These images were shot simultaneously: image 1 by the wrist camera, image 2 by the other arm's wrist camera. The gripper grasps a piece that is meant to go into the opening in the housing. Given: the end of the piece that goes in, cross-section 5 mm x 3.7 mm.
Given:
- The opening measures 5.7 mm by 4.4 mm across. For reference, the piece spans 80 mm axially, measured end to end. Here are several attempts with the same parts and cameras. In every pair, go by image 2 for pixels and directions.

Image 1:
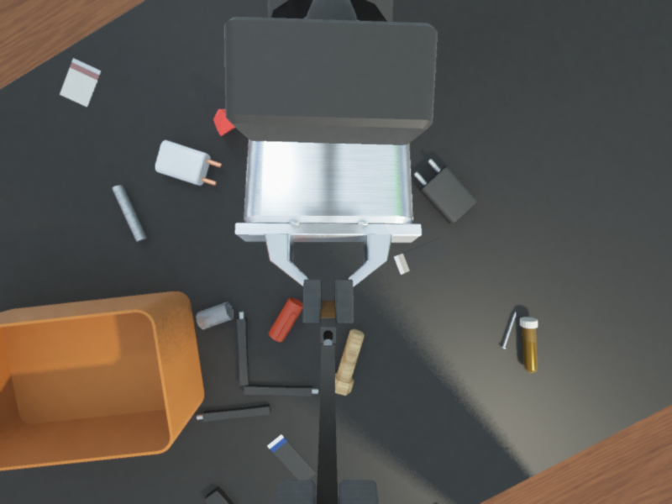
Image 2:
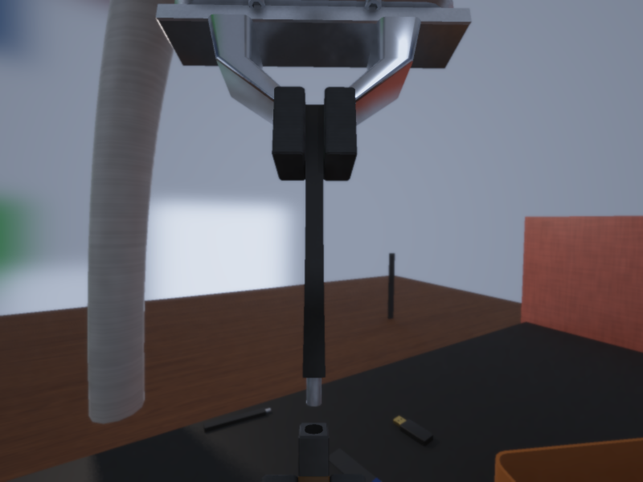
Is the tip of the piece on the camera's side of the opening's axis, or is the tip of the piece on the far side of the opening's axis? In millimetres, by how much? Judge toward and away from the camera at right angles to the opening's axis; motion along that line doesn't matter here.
0.0 mm

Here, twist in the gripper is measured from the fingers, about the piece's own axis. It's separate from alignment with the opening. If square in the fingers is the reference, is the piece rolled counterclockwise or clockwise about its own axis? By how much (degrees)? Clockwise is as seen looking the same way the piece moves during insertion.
0 degrees

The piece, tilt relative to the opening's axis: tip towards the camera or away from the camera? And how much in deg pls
0 degrees

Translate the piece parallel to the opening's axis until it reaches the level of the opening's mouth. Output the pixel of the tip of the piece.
(313, 428)

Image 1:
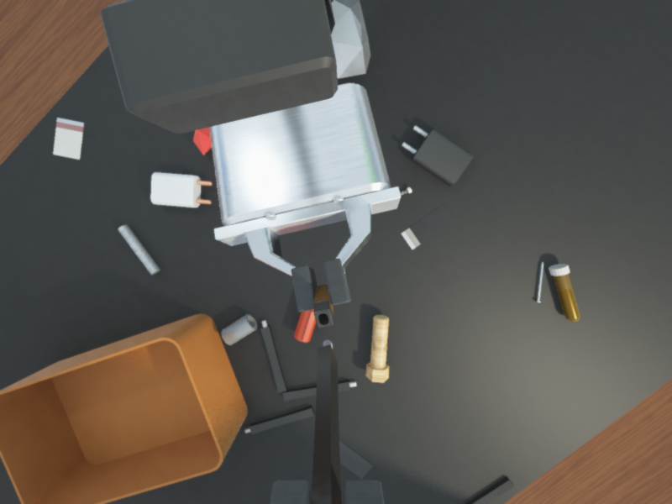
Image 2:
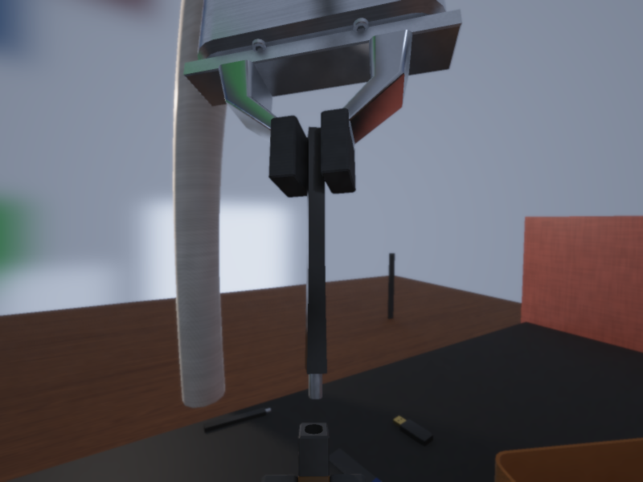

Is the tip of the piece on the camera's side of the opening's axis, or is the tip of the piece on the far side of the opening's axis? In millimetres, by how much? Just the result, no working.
9.8 mm to the far side

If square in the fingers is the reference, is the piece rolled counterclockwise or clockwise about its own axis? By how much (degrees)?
19 degrees counterclockwise

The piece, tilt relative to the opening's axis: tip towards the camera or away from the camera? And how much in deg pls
0 degrees

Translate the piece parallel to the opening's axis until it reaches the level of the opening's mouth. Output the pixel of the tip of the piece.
(315, 414)

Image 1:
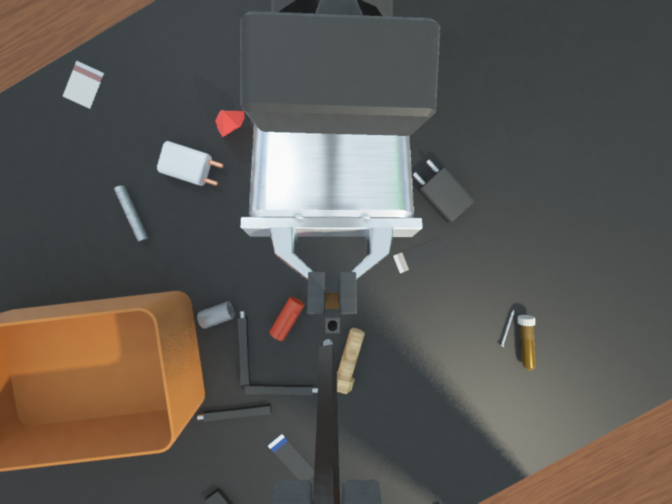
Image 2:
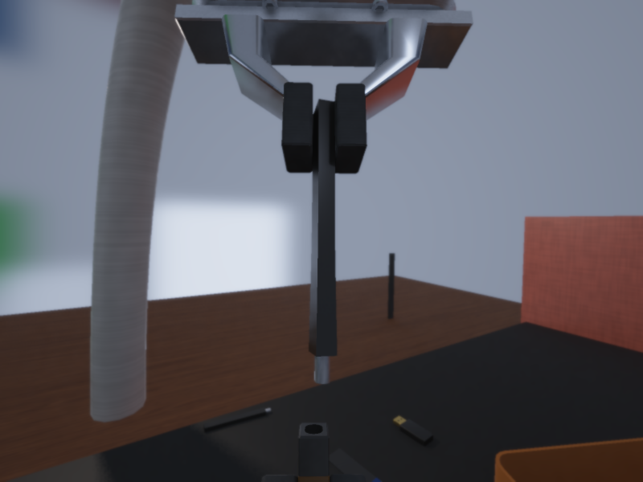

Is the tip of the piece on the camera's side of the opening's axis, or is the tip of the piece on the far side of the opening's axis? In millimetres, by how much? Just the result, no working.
2.5 mm to the far side

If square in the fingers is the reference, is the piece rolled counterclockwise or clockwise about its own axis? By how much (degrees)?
13 degrees counterclockwise

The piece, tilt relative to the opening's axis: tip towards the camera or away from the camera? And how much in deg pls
1 degree towards

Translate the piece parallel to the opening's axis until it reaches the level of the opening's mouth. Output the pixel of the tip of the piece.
(322, 424)

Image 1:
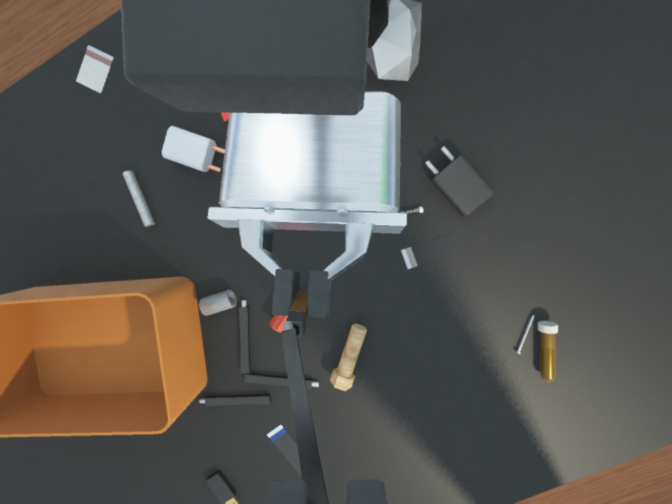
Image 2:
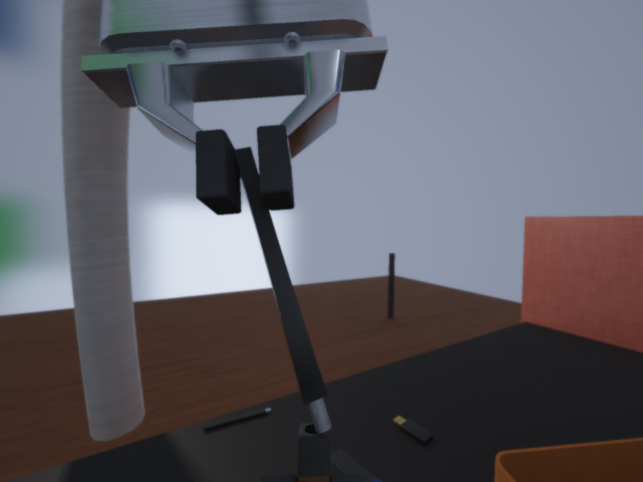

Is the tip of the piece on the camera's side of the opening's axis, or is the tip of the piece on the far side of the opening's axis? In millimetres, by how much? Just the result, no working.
2.8 mm to the camera's side

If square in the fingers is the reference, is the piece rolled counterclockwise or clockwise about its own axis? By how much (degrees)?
7 degrees counterclockwise

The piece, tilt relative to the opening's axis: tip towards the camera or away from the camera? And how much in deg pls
9 degrees towards

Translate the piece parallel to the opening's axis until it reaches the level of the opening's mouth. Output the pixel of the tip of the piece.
(323, 434)

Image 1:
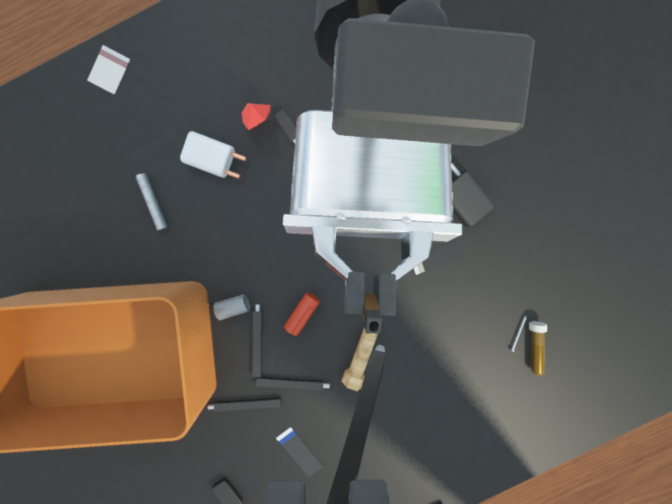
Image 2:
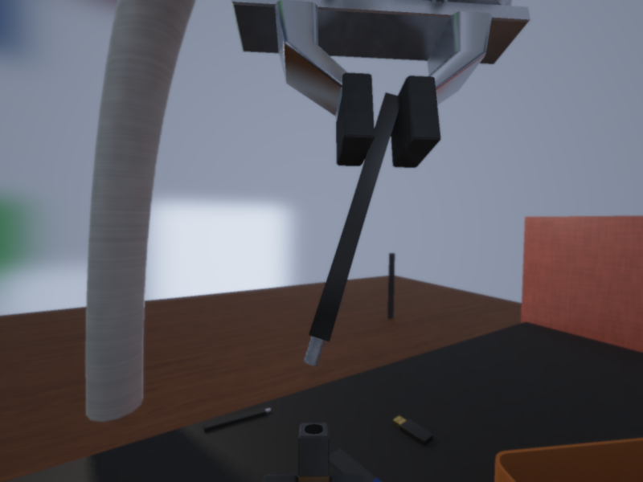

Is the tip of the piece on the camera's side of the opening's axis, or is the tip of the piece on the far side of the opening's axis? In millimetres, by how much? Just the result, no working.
1.4 mm to the far side

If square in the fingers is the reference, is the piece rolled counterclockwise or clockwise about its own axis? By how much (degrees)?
4 degrees clockwise

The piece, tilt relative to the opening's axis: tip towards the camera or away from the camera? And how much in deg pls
0 degrees

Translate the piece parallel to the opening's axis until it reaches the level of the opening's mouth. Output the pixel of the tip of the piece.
(310, 426)
